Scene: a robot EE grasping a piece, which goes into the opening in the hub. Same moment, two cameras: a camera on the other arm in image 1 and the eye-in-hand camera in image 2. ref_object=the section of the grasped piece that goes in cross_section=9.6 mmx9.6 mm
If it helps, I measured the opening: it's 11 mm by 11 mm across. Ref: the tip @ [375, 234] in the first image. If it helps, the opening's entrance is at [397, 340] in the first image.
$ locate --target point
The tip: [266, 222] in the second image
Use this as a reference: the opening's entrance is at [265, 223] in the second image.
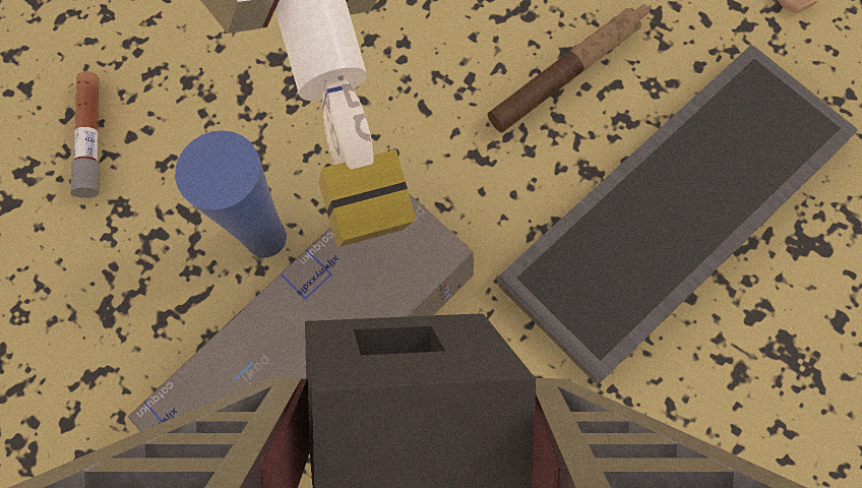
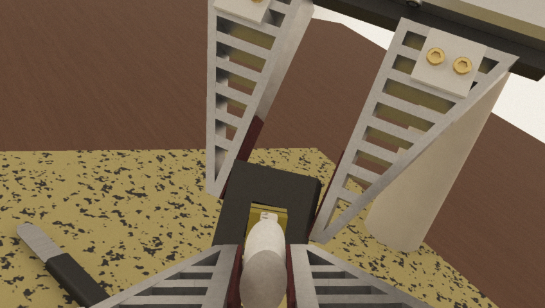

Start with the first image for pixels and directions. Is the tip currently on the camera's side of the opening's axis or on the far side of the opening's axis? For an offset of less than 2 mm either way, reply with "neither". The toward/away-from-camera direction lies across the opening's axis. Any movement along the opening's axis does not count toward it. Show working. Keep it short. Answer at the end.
Tip at [375, 234], opening at [397, 340]
Gap along the axis ≈ 14.5 mm
Pushed straight in, it lands at [376, 340]
Its miss has a component of 0.7 px towards the camera
Scale that way ≈ 2.34 px/mm
Offset = 0.7 / 2.34 = 0.3 mm
=> neither

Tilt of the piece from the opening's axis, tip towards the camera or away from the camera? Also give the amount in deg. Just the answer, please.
16° towards

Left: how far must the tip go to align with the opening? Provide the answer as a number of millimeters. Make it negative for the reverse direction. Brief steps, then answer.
Tip at [375, 234], opening at [397, 340]
Gap along the axis ≈ 14.5 mm
Pushed straight in, it lands at [376, 340]
Its miss has a component of 21.6 px left
Scale that way ≈ 7.47 px/mm
Offset = 21.6 / 7.47 = 2.9 mm
=> -2.9

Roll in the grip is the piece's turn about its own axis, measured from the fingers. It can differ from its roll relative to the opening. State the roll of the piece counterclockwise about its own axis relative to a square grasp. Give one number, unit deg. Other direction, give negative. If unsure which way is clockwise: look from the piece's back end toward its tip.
-10

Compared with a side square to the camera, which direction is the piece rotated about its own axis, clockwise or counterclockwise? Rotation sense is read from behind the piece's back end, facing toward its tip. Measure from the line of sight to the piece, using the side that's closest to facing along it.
Counterclockwise

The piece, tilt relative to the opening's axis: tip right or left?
Right

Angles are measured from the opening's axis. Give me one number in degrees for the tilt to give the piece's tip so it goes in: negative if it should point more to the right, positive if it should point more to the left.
+16°
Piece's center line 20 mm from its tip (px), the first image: [334, 88]
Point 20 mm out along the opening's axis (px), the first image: [397, 192]
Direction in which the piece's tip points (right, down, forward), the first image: [0.28, 0.96, -0.05]
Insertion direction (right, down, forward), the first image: [-0.01, 0.98, 0.21]
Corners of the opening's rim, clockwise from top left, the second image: [252, 200], [287, 209], [278, 245], [243, 236]
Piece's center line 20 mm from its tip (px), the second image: [264, 246]
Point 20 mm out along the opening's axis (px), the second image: [251, 218]
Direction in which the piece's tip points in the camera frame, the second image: [0.00, -0.16, 0.99]
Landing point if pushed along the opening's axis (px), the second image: [274, 225]
